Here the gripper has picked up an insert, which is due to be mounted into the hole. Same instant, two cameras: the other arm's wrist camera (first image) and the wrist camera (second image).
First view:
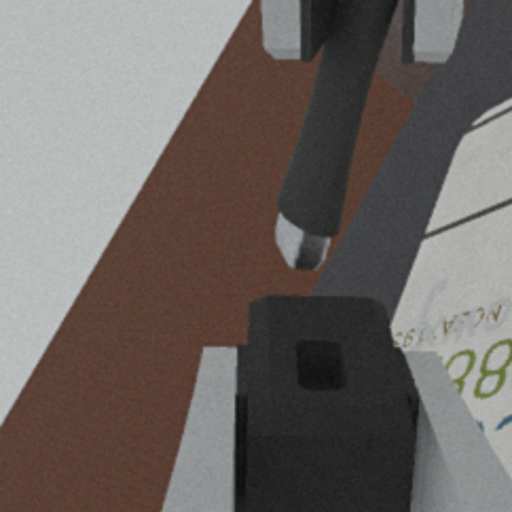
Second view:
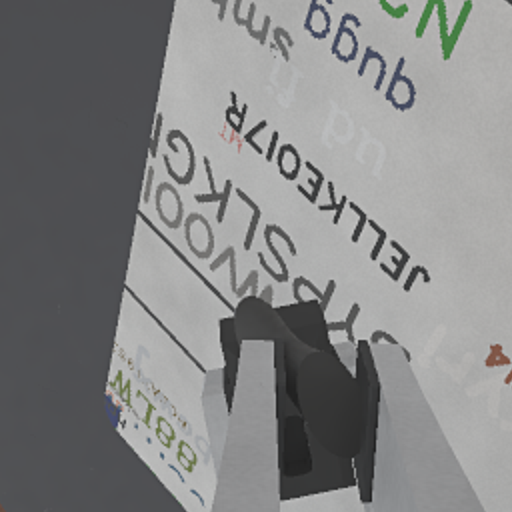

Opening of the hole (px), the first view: (320, 364)
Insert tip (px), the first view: (296, 255)
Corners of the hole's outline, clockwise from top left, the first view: (294, 340), (341, 341), (348, 390), (298, 389)
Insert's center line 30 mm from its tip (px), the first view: (356, 29)
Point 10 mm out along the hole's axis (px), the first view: (325, 286)
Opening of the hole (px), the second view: (292, 446)
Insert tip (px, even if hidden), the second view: (254, 331)
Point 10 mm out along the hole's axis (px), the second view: (297, 471)
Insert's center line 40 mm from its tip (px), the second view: (330, 403)
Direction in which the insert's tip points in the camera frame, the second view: [-0.24, -0.26, 0.93]
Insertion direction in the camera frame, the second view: [-0.05, -0.35, 0.94]
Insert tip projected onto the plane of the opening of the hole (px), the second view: (253, 325)
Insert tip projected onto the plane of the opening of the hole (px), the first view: (295, 278)

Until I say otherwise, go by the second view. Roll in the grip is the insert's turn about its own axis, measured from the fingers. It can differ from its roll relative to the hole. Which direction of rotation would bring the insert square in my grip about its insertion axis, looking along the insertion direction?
Clockwise

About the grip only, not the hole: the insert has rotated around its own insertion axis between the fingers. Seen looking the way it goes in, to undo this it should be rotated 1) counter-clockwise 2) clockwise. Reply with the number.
2

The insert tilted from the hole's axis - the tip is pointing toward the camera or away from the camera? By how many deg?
Away, 2.6 degrees

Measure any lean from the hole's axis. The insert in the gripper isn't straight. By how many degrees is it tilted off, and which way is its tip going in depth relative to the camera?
2.6°, tip away from the camera

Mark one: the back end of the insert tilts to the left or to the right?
right

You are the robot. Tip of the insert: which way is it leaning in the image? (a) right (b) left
b

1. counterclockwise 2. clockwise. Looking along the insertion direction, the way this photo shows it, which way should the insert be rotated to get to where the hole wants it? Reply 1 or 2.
2

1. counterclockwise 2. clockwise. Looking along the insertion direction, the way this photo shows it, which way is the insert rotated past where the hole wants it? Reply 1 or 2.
1

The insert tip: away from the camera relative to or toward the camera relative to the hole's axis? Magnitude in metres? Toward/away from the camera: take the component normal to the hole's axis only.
Toward, 0.0234 m

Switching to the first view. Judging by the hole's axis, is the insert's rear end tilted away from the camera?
Yes
